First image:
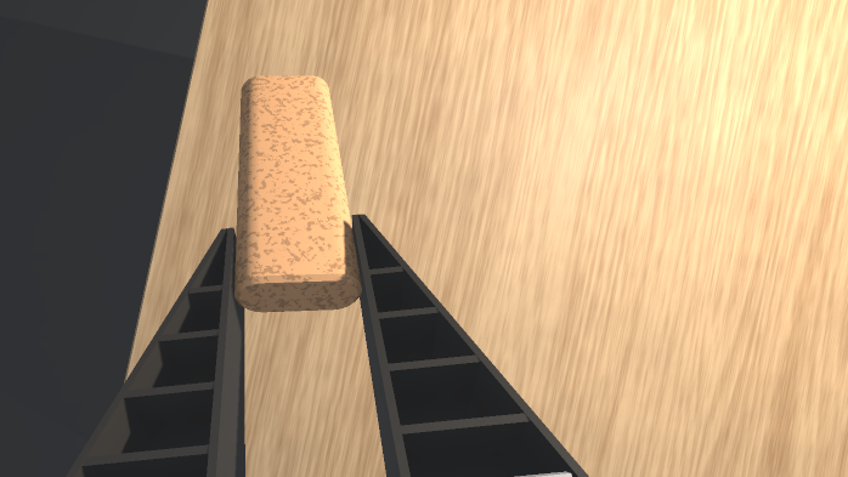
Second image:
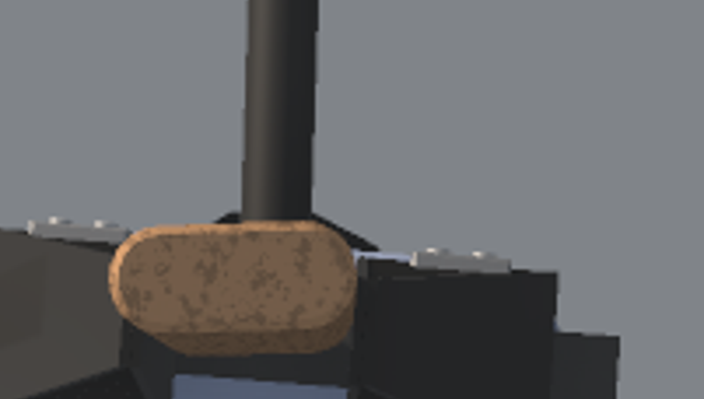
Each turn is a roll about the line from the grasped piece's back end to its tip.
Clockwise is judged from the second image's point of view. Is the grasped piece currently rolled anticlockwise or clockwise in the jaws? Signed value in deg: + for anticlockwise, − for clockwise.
6
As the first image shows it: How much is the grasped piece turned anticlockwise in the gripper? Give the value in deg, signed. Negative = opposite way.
-6
